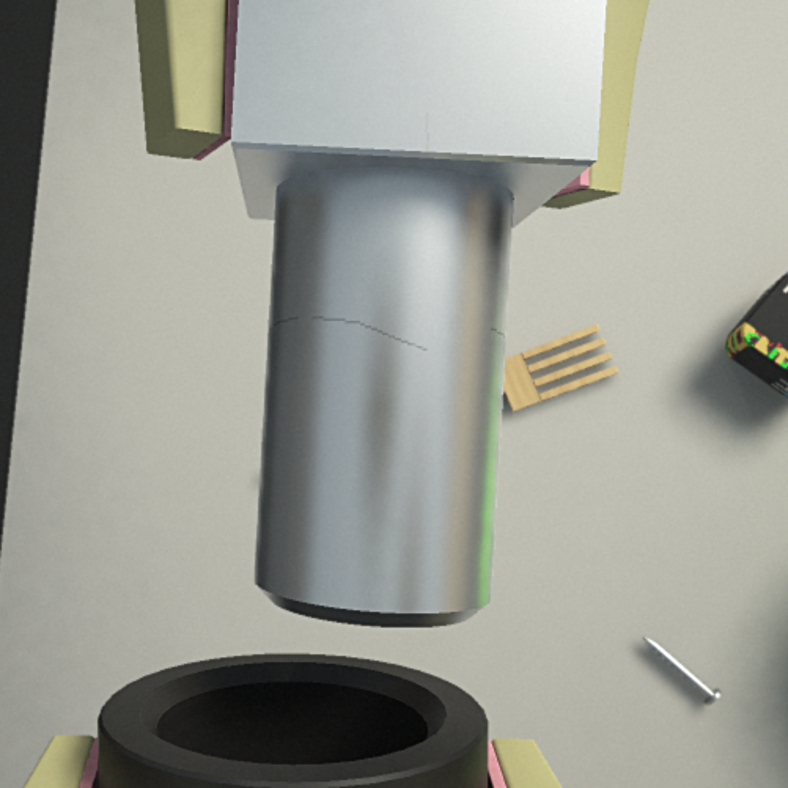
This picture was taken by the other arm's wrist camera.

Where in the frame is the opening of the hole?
[292, 704]
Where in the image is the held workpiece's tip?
[369, 603]
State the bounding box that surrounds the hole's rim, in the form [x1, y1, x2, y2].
[157, 666, 428, 756]
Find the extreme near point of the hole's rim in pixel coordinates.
[285, 756]
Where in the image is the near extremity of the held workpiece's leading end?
[374, 626]
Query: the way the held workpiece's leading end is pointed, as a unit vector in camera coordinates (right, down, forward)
[-0.06, 1.00, 0.00]
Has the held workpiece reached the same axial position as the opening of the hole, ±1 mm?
No
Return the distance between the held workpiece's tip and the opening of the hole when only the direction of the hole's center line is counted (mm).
10
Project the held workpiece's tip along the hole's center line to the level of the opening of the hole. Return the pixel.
[369, 691]
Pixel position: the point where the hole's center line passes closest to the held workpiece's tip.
[292, 612]
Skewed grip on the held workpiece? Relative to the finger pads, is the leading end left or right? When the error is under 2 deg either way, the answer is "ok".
ok
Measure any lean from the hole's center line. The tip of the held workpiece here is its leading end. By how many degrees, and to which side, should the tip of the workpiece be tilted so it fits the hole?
3° to the right
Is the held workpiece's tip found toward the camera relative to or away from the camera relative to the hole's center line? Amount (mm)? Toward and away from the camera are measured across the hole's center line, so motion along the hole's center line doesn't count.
5 mm away
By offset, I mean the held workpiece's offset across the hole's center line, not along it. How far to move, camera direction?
5 mm toward the camera.
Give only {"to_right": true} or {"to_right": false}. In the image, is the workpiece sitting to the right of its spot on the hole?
{"to_right": true}
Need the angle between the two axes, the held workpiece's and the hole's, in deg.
3
